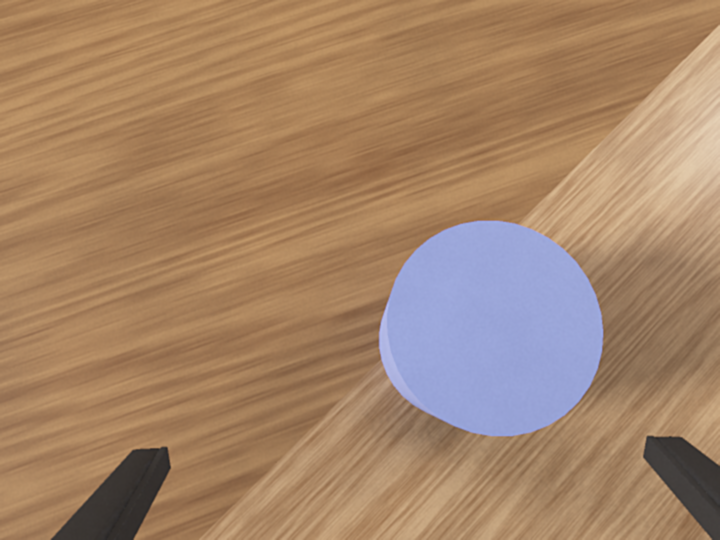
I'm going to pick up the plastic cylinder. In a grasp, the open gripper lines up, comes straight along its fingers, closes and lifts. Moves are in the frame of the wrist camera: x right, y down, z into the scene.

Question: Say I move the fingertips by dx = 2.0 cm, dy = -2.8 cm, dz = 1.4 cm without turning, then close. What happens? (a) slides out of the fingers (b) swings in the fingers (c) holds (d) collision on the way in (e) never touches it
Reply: c
